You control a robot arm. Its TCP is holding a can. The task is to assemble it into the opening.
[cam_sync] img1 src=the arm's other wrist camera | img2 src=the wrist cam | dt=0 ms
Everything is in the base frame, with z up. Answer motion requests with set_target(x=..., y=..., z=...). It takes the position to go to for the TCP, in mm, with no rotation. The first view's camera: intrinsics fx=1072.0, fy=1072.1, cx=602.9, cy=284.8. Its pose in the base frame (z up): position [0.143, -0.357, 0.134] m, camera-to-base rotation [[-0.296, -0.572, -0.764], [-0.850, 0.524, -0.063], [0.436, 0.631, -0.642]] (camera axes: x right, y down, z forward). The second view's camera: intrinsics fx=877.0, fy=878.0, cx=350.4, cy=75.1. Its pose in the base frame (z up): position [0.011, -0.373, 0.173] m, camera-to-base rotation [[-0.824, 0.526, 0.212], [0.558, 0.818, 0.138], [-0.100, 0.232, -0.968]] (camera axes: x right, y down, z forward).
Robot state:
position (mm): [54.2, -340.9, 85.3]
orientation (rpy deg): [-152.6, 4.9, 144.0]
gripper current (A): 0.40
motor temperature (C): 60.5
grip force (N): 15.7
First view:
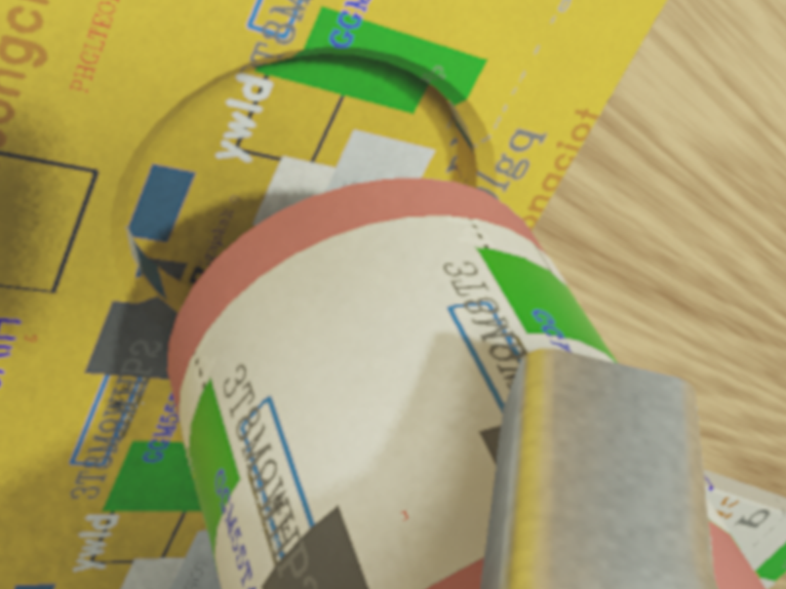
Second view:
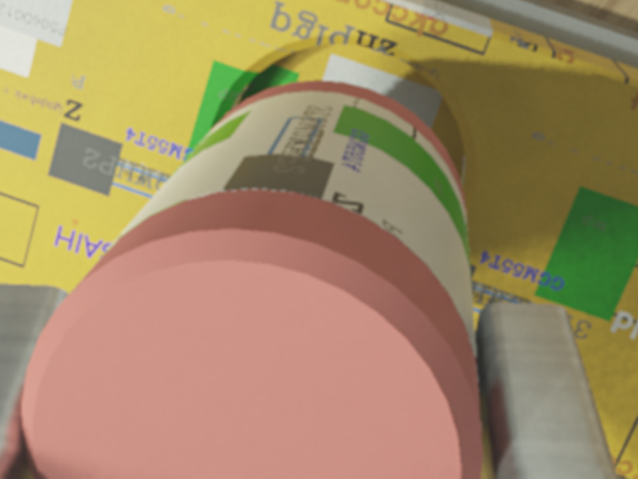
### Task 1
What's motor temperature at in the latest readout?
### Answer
60.5 C
